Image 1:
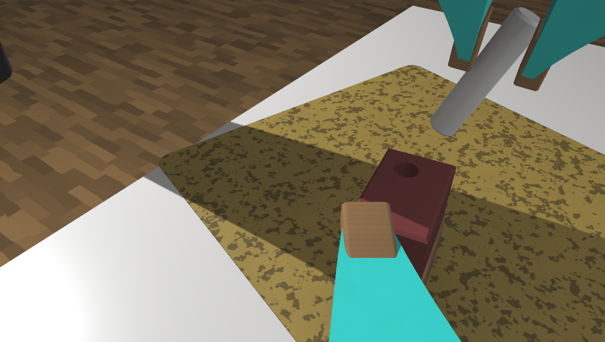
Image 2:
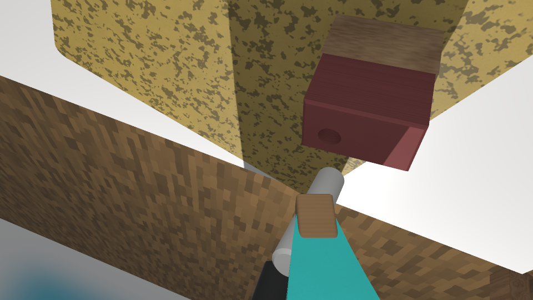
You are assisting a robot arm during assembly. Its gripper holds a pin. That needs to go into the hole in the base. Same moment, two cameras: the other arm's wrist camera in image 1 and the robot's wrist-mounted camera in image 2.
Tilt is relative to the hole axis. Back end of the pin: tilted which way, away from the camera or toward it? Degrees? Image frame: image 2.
Toward the camera, 22°
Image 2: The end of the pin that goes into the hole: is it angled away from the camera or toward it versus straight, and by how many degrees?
Away from the camera, 22°
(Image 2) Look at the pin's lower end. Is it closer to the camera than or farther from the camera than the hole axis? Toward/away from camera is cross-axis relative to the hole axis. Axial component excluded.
closer
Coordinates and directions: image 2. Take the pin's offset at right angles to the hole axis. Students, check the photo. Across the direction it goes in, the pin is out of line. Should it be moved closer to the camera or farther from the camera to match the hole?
Farther
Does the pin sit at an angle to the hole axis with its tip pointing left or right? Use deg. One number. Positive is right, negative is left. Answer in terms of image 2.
6
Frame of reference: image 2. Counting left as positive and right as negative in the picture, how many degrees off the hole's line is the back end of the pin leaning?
6°
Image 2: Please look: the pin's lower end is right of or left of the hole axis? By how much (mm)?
6.4 mm right
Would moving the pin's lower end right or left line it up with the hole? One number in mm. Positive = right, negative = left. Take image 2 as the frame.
-6.4
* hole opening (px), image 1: (406, 169)
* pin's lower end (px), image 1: (440, 127)
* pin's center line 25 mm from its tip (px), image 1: (478, 80)
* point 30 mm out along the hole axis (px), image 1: (415, 115)
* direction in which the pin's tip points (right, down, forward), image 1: [-0.37, 0.65, 0.67]
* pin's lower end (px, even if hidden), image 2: (331, 177)
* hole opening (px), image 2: (329, 136)
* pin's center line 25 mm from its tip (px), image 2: (314, 212)
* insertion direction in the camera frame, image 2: [0.34, -0.75, 0.56]
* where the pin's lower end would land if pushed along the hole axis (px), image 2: (347, 123)
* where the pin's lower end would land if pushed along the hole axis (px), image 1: (427, 186)
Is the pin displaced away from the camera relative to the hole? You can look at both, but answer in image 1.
No
